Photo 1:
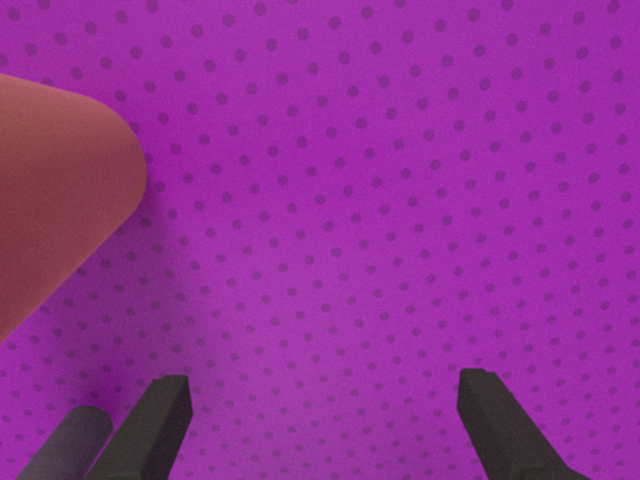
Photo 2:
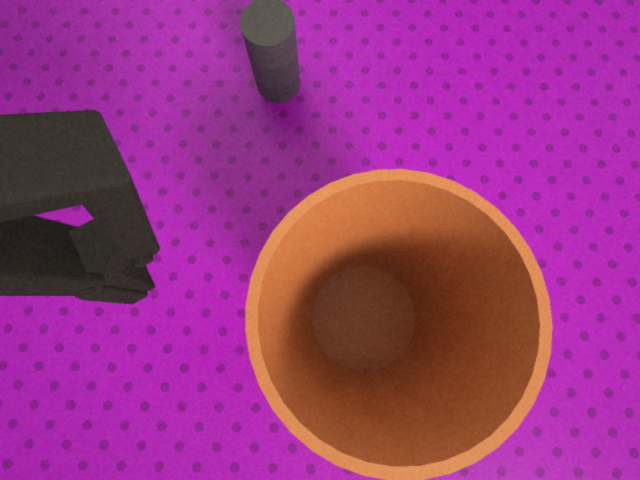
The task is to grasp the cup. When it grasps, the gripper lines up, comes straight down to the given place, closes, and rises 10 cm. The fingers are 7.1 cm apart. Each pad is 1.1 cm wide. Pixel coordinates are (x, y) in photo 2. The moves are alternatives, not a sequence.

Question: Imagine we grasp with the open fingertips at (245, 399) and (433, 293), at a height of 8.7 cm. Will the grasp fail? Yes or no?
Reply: No

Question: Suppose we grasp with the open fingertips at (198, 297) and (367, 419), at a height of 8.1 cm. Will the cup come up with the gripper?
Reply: No

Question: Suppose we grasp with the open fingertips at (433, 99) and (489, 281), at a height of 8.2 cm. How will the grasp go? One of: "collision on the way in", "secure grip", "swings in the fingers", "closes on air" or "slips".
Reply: collision on the way in
